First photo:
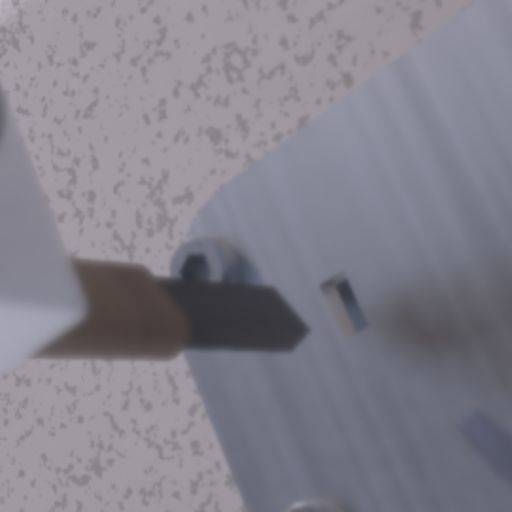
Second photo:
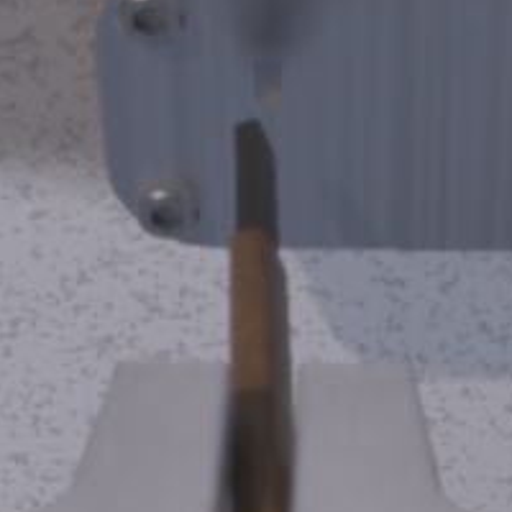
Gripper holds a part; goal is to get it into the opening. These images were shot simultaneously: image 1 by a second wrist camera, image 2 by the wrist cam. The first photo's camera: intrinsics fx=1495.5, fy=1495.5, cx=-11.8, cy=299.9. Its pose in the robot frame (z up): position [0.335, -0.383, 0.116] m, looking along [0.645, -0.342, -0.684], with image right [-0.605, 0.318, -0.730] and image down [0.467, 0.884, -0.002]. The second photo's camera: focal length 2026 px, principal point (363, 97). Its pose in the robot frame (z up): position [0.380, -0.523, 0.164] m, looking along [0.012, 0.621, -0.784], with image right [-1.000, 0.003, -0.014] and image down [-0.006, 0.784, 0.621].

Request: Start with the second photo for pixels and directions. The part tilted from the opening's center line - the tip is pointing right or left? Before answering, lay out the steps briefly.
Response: Tip at (255, 138)
30 mm back along its center line: (261, 390)
If it were straight, that would be at (232, 392)
The difference has a component of 28.8 px right
At about 13.29 px/mm, that's 28.8 / 13.29 = 2.2 mm
Its back end leans asin(2.2 / 30) = 4° that way, so its tip points left
So: Left
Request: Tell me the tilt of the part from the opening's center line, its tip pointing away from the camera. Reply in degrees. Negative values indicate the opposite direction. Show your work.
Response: If it were straight, the part would be seen about 40° from end-on
It's seen about 39° from end-on
Its back end leans 40 - 39 = 1° toward the camera, so its tip points away from the camera
So: 1
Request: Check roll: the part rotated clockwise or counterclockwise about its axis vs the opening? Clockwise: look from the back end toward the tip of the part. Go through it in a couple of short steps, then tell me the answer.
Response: Across its tip, its midline runs from (243, 142) to (266, 135)
Matched to the opening, that would run from (242, 139) to (267, 138)
So it's rolled about 18° counterclockwise
So: Counterclockwise
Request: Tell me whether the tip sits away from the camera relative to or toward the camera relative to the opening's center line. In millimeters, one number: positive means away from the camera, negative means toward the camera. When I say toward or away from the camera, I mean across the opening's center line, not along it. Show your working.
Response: The second photo: tip at (255, 138), opening at (268, 83)
The first photo: tip at (283, 319), opening at (343, 305)
Let g be the gap along the axis, d the offset away from the second photo's camera, and s the offset to the right in the second photo
s ≈ -0.7 mm
In the second photo it looks 4.8 mm out along the axis: 0.62 g + 0.79 d = 4.8
In the first photo it looks 4.1 mm out along the axis: 0.55 g - 0.31 d - 0.77 s = 4.1
Solving: g = 6.9 mm, d = 0.7 mm
So: 0.7
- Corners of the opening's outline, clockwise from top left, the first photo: (319, 285), (343, 270), (369, 326), (344, 341)
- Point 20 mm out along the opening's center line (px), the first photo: (168, 305)
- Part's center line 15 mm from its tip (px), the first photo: (156, 312)
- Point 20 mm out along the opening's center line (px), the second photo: (255, 234)
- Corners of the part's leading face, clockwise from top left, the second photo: (234, 123), (258, 116), (275, 153), (251, 160)
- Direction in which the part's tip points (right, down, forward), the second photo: [-0.06, -0.62, 0.79]
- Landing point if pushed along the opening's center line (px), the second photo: (259, 89)
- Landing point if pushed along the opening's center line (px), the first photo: (339, 318)
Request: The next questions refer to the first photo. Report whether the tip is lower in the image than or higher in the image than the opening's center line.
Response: Lower
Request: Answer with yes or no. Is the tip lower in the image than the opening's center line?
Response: Yes
